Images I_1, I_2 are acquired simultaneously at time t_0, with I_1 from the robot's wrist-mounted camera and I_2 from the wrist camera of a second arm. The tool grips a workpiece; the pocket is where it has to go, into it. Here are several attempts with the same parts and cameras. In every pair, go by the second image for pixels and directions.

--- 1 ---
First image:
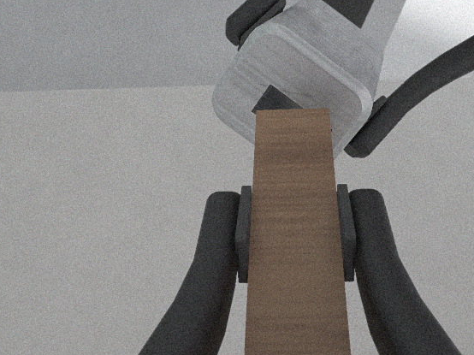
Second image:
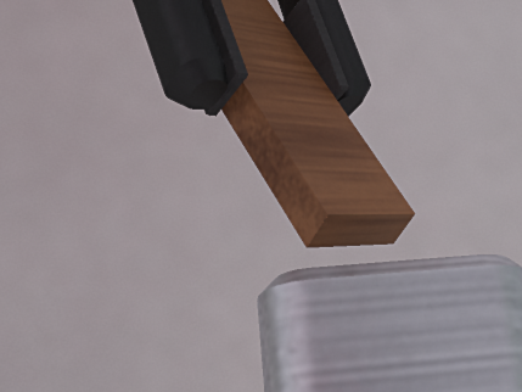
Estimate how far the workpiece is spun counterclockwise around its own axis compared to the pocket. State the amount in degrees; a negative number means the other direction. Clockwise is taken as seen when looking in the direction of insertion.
34

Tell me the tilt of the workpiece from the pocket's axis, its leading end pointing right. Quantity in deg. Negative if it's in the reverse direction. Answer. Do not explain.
23

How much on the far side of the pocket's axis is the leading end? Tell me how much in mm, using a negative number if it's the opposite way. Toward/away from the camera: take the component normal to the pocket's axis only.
-3.3

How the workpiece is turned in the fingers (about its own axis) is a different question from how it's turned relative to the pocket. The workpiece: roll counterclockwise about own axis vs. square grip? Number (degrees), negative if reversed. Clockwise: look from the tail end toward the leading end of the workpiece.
1

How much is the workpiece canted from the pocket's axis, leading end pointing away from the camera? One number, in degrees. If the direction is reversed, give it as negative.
-12

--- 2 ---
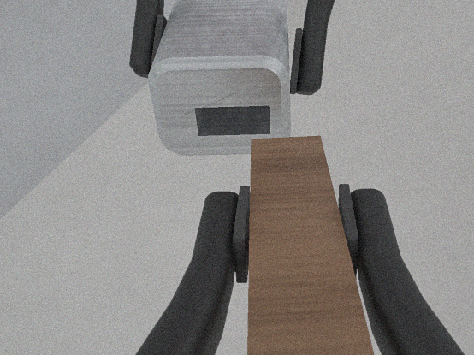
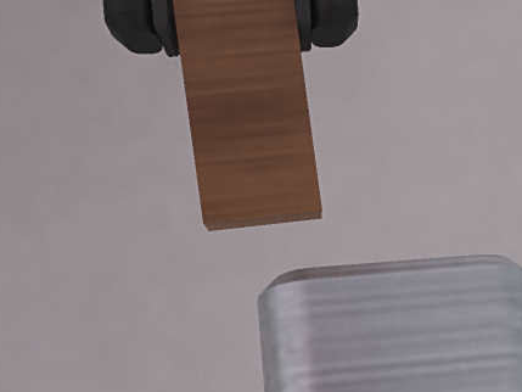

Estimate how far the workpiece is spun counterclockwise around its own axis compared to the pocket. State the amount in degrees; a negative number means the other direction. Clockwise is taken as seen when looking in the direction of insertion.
0

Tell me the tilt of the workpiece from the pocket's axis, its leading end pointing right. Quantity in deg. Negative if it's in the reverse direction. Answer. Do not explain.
2

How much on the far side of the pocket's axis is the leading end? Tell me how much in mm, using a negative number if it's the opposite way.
-0.3

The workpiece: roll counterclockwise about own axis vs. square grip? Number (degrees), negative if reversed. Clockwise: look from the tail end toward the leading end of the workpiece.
0

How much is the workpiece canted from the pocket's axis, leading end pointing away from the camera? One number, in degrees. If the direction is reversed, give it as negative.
12
